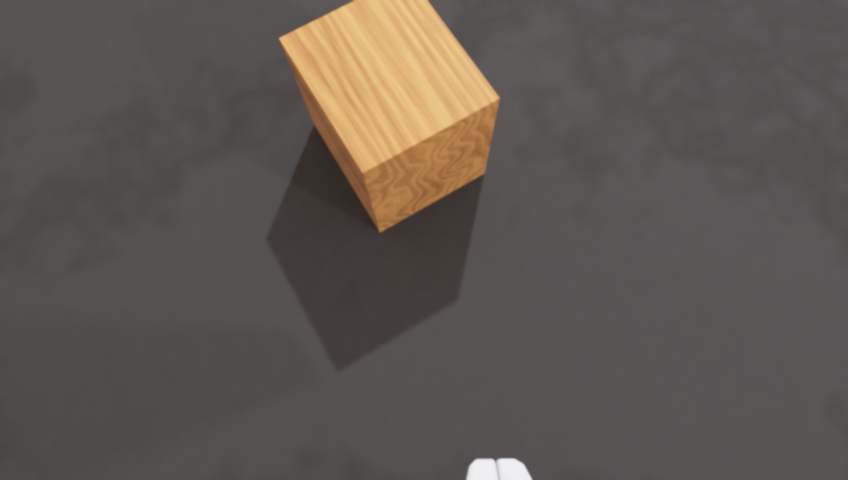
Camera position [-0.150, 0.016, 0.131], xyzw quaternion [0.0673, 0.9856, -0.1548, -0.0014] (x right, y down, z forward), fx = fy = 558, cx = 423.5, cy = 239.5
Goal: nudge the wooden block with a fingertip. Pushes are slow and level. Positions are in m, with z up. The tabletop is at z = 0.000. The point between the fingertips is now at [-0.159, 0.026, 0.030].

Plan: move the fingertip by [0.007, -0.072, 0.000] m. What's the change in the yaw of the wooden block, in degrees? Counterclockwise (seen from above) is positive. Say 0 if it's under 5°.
0
